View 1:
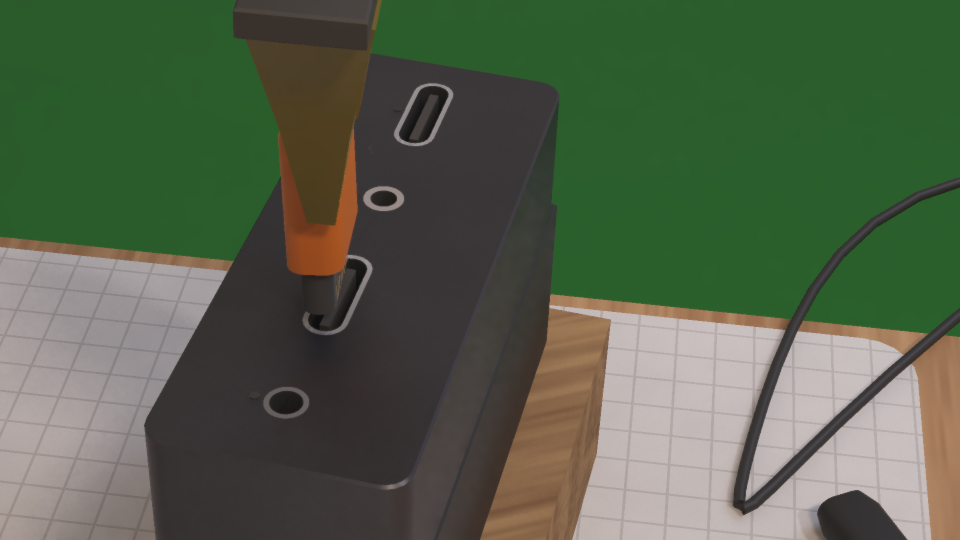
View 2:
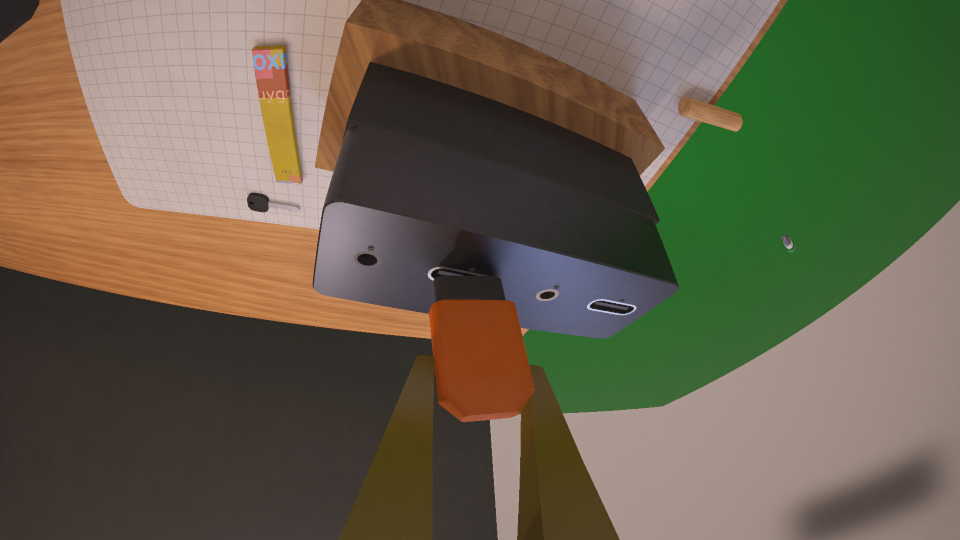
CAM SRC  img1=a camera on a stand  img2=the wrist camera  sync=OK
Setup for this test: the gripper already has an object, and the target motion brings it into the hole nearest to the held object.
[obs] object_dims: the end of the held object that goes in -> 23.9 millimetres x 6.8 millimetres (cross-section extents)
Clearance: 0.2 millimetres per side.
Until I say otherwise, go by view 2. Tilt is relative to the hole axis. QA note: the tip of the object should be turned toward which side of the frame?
Right
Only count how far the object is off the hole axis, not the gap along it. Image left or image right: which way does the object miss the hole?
Image right
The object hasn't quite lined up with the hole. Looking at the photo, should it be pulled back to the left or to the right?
It should be pulled back to the left.
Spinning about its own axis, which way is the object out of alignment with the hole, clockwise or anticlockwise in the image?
It's out anticlockwise.
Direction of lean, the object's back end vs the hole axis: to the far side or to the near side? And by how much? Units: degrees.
1° to the near side
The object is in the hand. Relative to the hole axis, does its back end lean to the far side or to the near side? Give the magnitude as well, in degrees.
1° to the near side
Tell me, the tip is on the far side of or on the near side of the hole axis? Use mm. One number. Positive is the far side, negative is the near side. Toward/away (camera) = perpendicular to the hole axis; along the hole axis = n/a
-2.4
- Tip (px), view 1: (325, 282)
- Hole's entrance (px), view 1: (338, 294)
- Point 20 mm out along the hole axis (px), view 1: (337, 218)
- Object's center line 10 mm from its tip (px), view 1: (323, 242)
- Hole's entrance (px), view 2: (464, 279)
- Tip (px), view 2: (467, 281)
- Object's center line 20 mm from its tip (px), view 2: (476, 333)
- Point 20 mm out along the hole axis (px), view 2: (466, 331)
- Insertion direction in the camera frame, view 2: [-0.06, -0.82, 0.56]
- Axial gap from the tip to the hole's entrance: 2.5 mm
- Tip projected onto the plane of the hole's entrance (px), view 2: (467, 275)
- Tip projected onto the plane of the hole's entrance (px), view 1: (325, 291)
